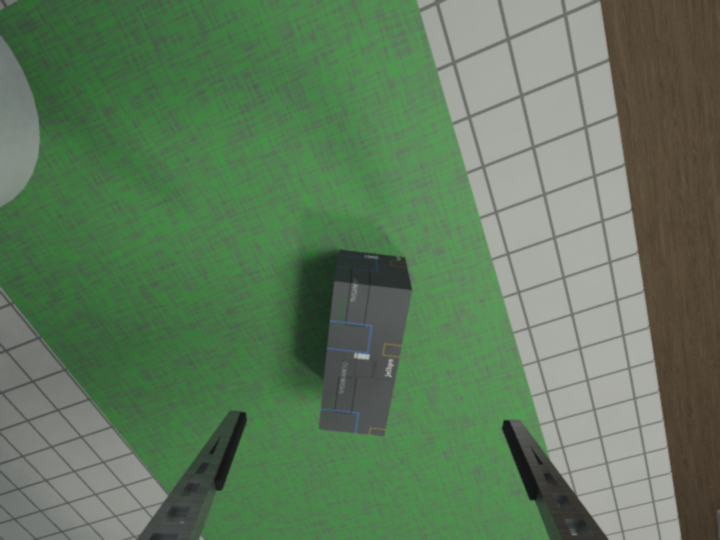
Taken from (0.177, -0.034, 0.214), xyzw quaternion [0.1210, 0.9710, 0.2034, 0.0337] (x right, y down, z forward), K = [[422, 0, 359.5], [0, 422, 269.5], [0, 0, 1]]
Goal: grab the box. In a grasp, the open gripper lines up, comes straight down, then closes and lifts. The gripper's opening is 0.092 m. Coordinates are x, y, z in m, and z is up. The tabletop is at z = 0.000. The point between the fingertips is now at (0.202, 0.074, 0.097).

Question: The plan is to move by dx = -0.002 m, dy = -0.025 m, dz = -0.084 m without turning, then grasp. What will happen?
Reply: It's held firmly, and lifts cleanly.

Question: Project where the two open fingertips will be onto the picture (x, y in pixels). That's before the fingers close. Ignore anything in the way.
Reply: (276, 262) and (453, 268)
